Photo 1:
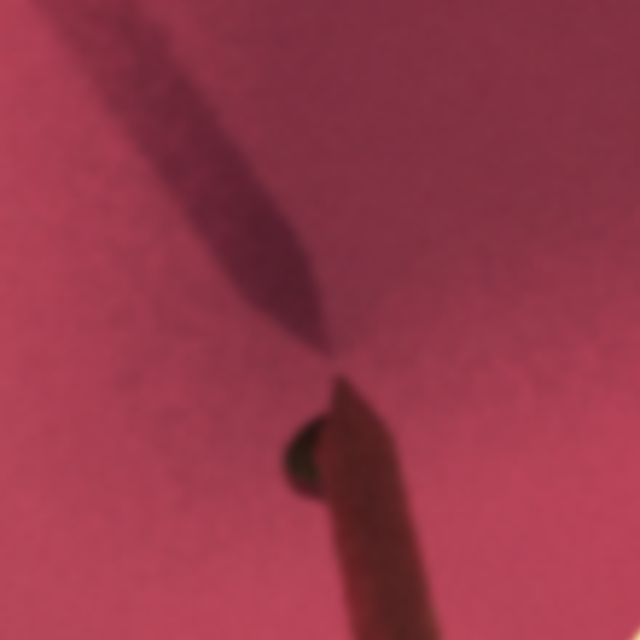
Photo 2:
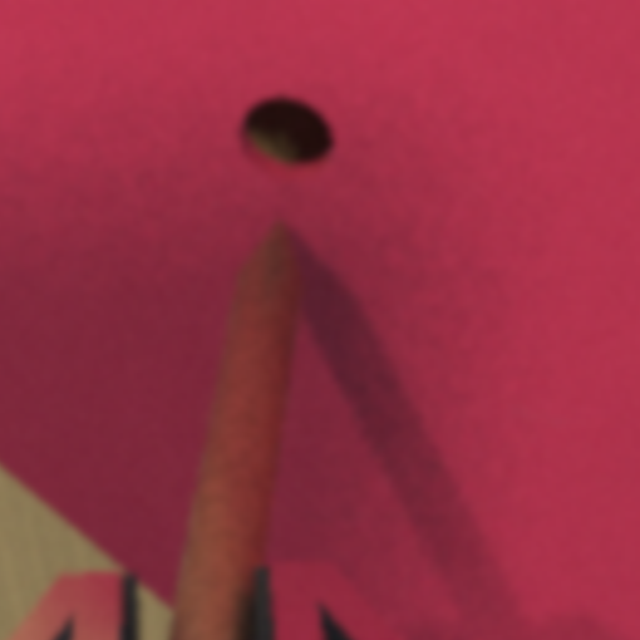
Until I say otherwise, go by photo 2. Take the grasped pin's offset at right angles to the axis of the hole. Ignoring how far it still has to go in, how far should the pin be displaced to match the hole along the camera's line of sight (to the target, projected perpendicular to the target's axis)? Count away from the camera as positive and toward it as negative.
-6.7 mm
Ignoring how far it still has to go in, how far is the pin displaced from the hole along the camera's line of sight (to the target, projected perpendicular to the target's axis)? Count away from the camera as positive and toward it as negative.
+6.7 mm
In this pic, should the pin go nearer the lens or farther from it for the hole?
Nearer
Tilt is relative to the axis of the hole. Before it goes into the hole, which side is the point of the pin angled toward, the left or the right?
It's angled toward the left.
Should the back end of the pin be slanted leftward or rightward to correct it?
It should be slanted leftward.
